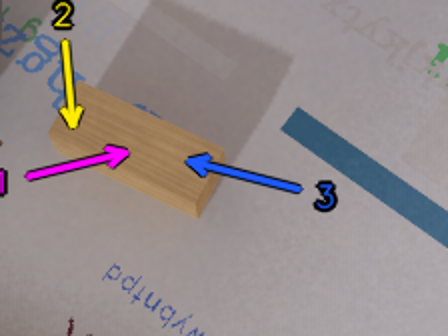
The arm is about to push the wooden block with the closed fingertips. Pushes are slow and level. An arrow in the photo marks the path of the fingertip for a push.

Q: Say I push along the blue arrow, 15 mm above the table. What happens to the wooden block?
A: It slides along with almost no turn.
